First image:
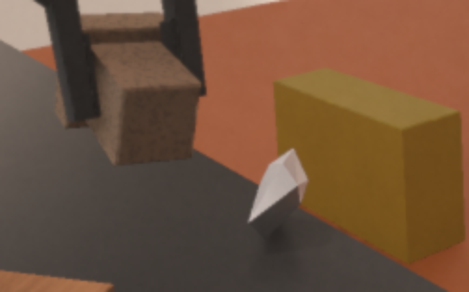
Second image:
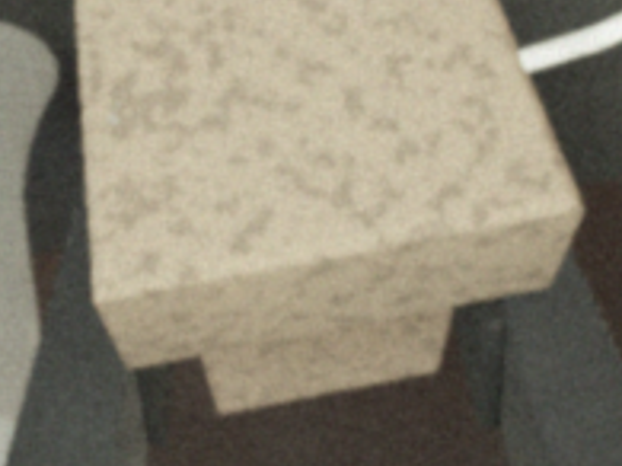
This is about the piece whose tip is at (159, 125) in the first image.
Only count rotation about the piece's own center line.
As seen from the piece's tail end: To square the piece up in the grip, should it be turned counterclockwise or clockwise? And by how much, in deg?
Clockwise, 8°
